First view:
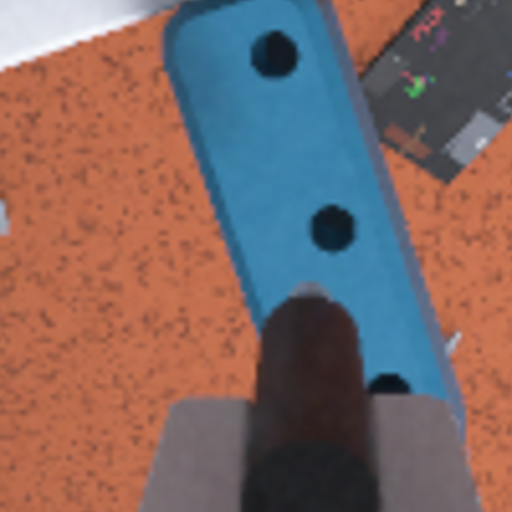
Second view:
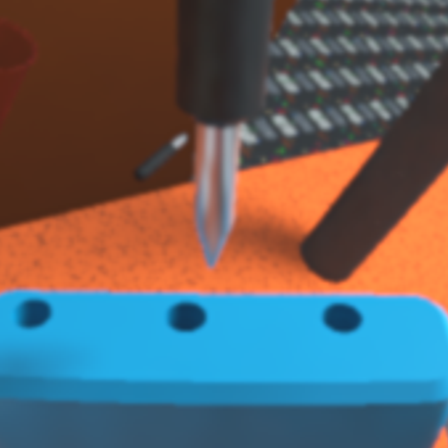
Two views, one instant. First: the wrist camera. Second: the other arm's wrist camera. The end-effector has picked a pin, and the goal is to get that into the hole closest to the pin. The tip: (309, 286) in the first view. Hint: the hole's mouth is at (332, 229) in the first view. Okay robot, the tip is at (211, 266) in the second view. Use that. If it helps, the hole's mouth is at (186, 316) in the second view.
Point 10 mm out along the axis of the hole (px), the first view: (326, 245)
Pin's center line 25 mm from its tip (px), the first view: (309, 345)
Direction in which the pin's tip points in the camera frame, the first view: [0.00, -0.18, 0.98]
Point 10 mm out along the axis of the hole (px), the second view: (184, 267)
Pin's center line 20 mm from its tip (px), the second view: (218, 130)
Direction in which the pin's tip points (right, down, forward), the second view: [-0.04, 0.79, 0.61]
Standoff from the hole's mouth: 13.1 mm
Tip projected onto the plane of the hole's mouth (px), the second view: (210, 332)
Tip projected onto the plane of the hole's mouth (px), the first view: (318, 262)
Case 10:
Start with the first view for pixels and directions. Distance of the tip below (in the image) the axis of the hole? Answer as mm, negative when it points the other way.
4.4
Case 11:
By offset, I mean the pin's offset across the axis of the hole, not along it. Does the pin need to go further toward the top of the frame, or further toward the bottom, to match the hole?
Further toward the top
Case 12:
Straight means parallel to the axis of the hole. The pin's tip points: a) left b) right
a
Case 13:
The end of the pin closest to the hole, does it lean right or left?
It leans left.
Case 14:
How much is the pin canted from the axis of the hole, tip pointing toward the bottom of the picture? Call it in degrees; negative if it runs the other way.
0
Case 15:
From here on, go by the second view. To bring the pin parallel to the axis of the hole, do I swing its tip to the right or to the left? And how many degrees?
Right, 2°
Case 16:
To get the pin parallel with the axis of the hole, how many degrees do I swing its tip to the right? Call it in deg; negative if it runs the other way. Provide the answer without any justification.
2
